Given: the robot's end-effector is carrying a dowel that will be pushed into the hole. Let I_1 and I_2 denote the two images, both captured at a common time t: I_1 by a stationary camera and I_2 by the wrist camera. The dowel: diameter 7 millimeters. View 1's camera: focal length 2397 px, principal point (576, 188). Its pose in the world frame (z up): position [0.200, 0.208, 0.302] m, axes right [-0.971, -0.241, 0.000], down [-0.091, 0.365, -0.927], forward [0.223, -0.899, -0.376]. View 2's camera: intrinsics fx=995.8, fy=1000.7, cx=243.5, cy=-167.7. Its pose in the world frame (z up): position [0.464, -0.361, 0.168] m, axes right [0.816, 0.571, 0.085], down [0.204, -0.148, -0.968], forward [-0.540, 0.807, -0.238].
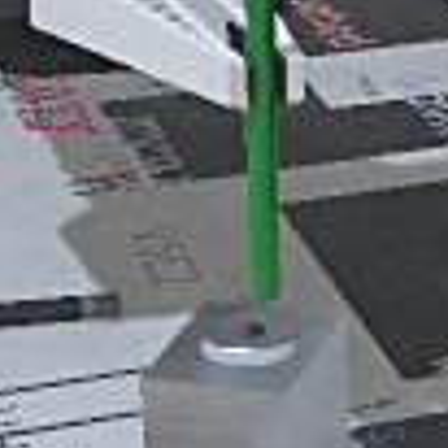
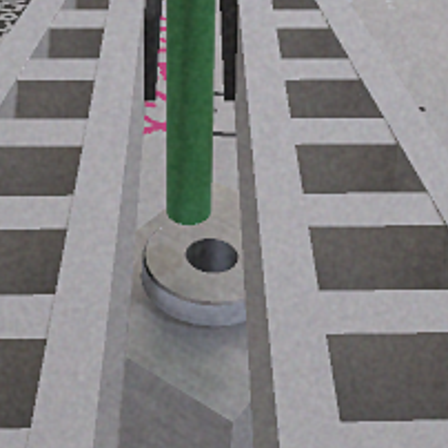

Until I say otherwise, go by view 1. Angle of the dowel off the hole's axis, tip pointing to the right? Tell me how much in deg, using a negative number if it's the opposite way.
-2
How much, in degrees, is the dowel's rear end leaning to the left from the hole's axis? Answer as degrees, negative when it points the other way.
-2
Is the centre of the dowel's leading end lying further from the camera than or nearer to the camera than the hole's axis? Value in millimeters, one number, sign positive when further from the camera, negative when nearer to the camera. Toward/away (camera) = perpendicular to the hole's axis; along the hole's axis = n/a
1.2
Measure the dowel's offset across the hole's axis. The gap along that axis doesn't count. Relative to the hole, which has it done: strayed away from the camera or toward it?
away
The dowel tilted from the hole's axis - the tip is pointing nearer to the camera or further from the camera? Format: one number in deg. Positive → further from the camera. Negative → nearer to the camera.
-6
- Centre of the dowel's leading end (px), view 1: (265, 297)
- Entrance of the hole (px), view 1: (249, 330)
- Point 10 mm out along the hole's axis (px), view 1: (247, 290)
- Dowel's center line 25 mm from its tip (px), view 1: (263, 191)
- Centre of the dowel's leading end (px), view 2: (188, 212)
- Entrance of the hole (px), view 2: (211, 255)
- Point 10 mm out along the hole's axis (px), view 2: (216, 197)
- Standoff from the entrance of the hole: 7.4 mm
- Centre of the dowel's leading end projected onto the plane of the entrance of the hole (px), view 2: (185, 254)
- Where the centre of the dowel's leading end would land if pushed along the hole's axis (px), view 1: (266, 327)
